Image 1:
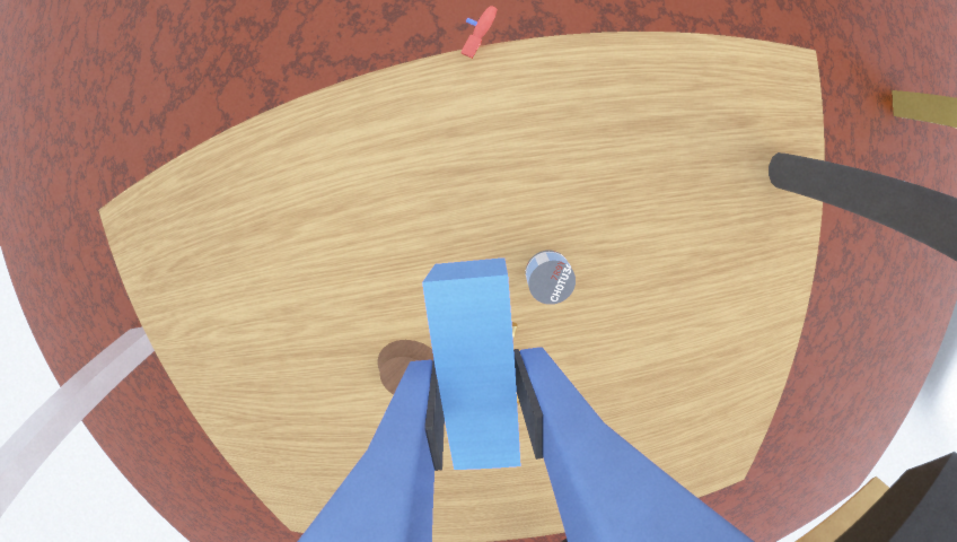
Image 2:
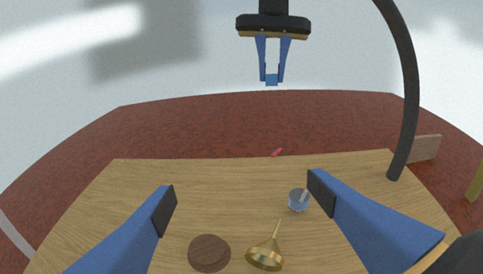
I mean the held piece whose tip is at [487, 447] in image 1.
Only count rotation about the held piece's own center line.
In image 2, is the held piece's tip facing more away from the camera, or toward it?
Toward

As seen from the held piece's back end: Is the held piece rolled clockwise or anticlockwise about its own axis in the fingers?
Clockwise

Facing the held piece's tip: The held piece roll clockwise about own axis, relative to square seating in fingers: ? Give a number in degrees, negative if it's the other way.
-5
